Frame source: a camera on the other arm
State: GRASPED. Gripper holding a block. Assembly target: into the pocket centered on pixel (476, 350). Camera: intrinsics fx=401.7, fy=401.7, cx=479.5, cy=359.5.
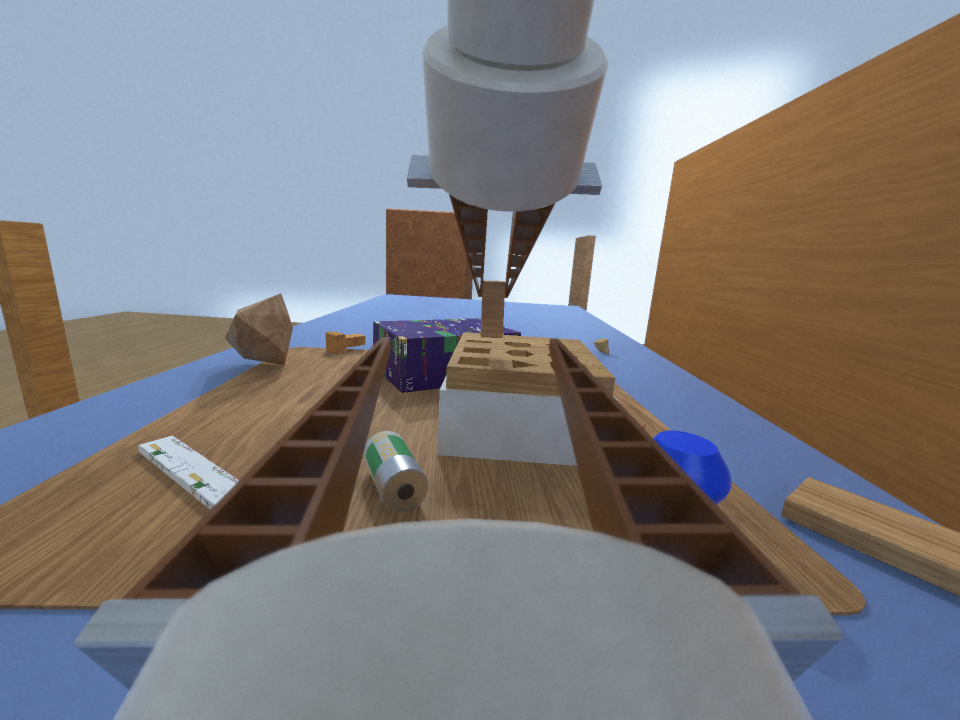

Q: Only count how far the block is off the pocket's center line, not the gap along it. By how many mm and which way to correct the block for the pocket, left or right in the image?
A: 10.6 mm left
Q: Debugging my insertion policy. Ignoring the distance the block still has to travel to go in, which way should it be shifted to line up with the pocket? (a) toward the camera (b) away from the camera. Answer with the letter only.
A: b
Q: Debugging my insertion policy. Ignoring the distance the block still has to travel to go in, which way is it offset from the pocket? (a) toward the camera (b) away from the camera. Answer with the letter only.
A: a
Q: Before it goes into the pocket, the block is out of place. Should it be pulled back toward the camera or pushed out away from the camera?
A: Pushed out
